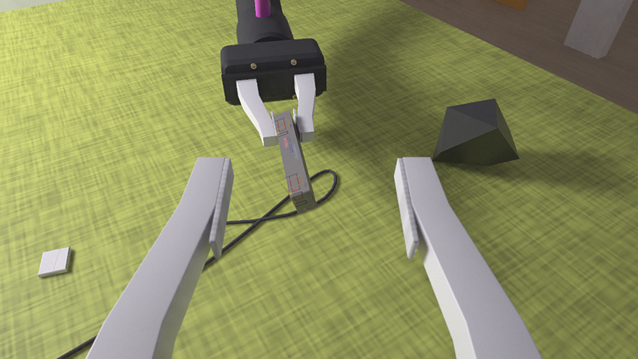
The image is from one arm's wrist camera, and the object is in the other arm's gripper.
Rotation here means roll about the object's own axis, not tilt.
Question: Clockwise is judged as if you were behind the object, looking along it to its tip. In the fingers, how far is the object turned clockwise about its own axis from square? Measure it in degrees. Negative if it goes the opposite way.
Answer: 16
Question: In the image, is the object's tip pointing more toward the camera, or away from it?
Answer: Toward
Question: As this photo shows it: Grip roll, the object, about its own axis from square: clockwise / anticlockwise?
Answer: Anticlockwise
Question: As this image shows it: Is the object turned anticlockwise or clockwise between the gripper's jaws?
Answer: Anticlockwise
